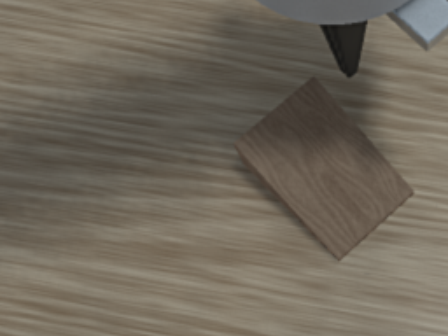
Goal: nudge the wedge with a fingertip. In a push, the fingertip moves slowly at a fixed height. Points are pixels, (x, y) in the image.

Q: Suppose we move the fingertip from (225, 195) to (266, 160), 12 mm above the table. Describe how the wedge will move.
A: It slides, and turns clockwise by about 10° (seen from above).
